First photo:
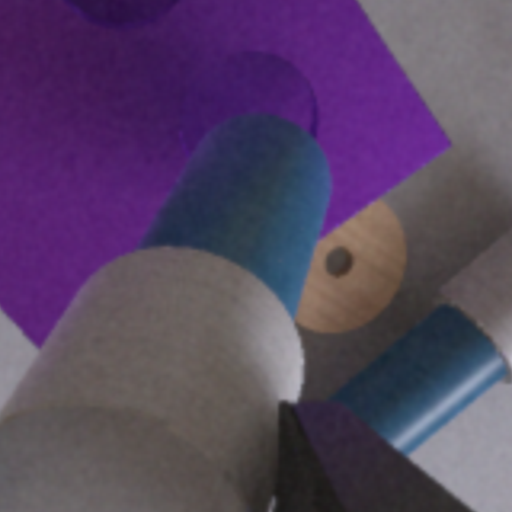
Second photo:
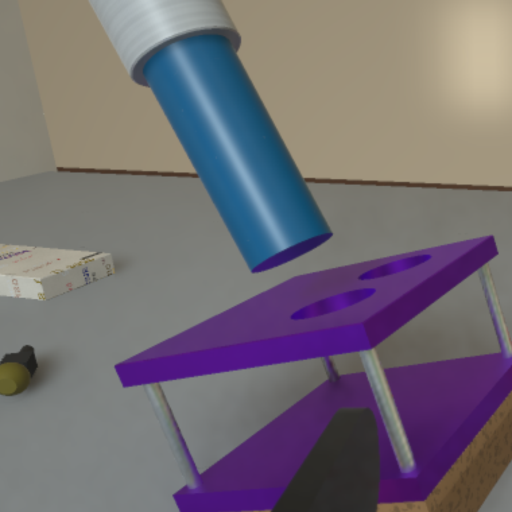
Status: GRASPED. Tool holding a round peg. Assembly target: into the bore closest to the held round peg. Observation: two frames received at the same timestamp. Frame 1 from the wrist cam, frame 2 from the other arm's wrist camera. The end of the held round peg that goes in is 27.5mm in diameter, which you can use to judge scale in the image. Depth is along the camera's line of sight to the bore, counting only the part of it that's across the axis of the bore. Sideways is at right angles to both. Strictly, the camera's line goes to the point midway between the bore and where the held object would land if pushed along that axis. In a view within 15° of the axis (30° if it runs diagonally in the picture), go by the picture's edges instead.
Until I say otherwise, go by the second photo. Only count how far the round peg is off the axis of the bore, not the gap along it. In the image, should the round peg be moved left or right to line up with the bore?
Right
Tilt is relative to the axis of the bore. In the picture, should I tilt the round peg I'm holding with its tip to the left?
Yes
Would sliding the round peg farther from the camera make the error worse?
No
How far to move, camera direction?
1.8 mm away from the camera.
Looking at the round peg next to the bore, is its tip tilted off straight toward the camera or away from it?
Its tip is tilted off toward the camera.
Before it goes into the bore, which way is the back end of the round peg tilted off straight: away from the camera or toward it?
The back end is tilted 14° away from the camera.
